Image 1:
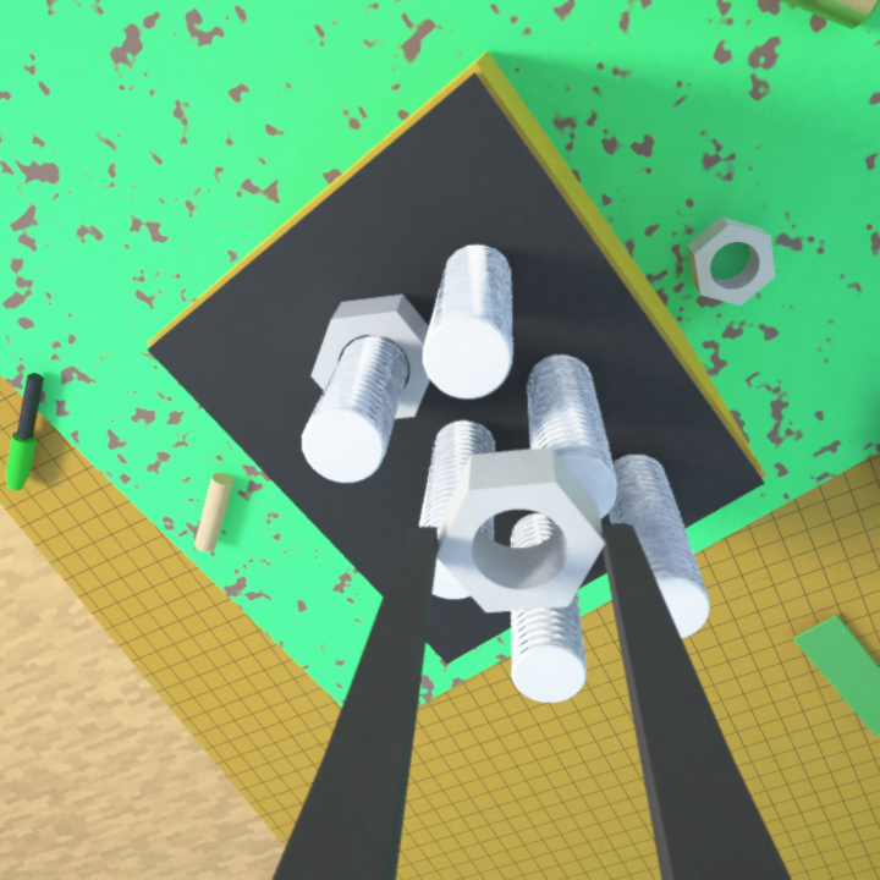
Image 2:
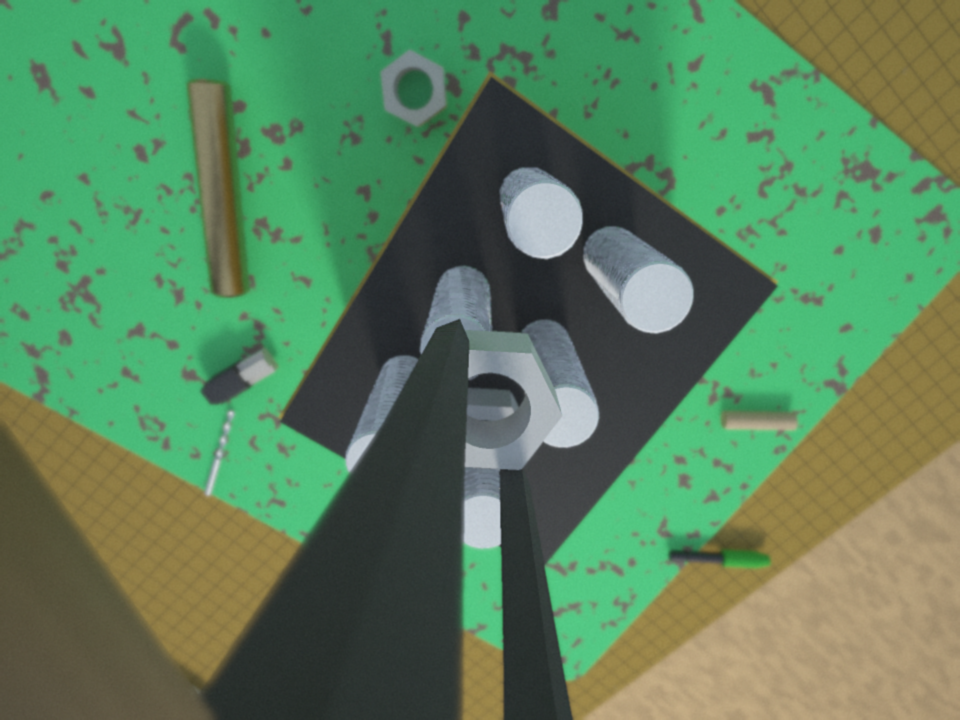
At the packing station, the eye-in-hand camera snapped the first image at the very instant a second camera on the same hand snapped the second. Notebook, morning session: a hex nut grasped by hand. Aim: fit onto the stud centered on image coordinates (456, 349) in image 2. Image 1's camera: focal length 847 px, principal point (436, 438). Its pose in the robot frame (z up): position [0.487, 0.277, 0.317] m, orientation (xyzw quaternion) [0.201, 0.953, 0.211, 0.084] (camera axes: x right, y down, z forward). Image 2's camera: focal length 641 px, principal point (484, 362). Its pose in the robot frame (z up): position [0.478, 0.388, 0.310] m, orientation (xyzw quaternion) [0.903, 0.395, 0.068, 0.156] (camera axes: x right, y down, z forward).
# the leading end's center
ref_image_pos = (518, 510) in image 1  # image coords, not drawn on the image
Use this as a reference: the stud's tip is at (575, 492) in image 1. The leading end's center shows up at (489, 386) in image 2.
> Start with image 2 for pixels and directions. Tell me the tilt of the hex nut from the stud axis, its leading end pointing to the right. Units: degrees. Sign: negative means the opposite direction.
0
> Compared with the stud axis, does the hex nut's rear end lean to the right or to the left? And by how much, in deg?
0°
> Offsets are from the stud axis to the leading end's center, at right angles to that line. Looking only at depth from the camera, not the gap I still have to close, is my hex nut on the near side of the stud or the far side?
It's on the far side.
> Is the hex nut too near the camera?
No
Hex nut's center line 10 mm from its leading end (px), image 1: (519, 539)
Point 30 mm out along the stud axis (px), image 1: (589, 588)
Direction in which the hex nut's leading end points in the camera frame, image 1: [0.07, -0.44, 0.90]
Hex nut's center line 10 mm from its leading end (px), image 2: (489, 404)
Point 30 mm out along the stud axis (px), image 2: (448, 404)
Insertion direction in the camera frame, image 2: [0.00, -0.34, 0.94]
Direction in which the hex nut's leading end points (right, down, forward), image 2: [0.00, -0.34, 0.94]
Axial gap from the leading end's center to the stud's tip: 0.2 mm
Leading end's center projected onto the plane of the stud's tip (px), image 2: (489, 386)
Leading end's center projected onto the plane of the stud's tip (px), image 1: (518, 510)
